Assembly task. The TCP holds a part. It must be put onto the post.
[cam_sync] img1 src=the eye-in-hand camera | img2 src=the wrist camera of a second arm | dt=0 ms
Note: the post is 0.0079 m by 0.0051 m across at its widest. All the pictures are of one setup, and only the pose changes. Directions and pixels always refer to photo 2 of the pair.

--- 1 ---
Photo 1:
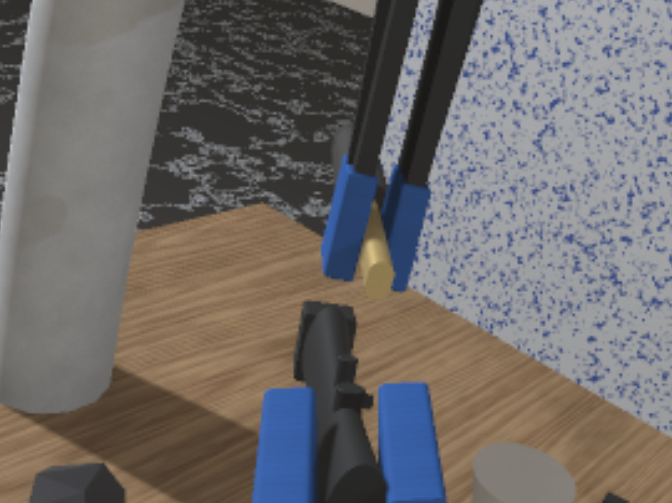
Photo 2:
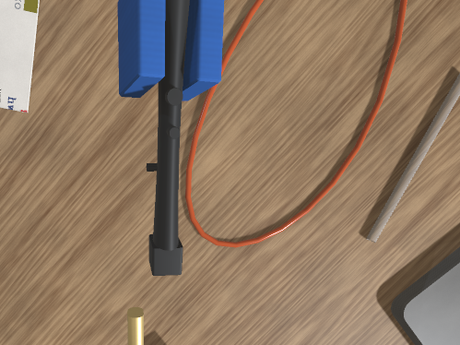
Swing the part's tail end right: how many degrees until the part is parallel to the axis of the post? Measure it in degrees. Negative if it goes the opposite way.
0
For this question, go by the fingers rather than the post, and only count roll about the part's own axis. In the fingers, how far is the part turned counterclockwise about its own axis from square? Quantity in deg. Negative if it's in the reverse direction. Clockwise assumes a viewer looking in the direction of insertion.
-11
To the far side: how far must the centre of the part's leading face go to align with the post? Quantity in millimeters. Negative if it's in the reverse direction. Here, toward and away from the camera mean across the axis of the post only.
-8
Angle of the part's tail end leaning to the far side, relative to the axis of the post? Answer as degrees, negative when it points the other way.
-7
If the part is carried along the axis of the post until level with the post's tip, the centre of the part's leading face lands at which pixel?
(164, 301)

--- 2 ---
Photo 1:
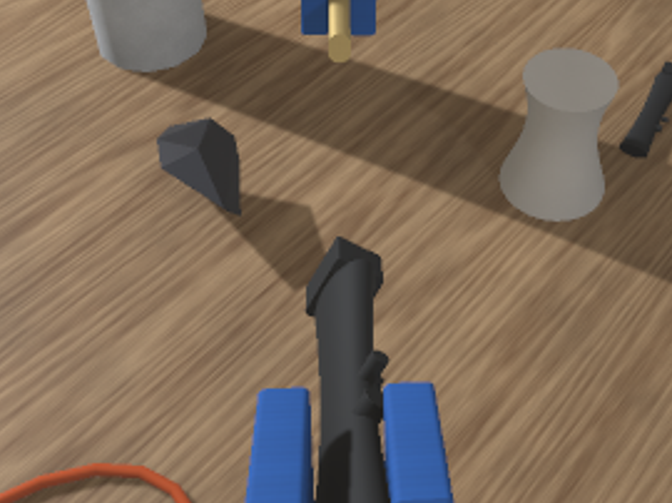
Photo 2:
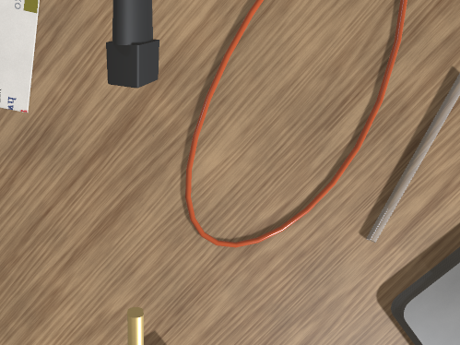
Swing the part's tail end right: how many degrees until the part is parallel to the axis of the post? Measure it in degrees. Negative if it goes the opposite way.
0
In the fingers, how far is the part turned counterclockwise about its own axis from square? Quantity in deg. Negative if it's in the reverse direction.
-30
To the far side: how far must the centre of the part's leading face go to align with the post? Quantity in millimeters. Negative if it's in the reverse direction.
-4
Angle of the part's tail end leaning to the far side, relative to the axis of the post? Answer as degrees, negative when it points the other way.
-20
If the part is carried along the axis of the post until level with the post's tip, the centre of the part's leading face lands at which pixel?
(135, 306)

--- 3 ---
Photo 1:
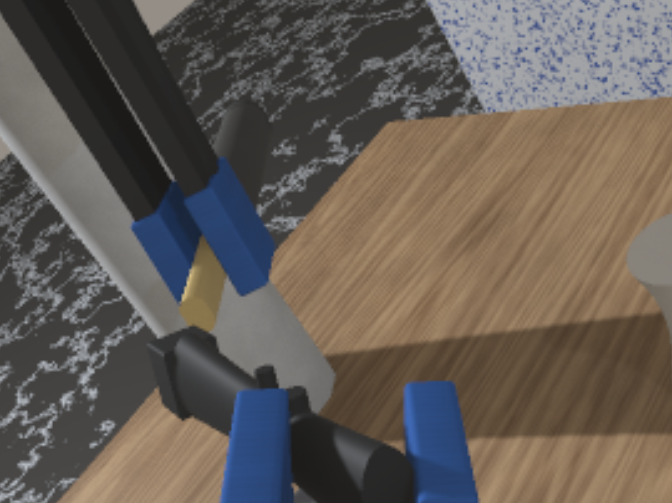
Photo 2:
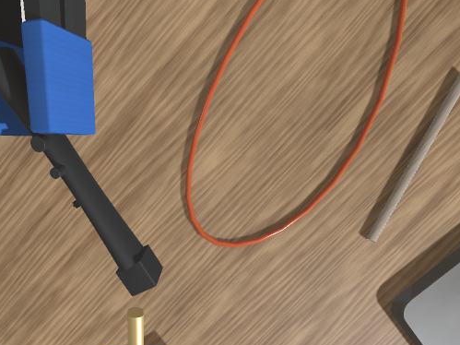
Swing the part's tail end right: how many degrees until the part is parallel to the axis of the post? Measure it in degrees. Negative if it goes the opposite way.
32
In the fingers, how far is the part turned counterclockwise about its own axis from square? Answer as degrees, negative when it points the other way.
12
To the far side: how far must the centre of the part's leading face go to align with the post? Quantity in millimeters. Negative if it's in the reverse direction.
-3
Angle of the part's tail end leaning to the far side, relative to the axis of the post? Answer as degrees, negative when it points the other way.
-2
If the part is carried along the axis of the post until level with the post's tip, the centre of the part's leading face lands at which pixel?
(148, 307)
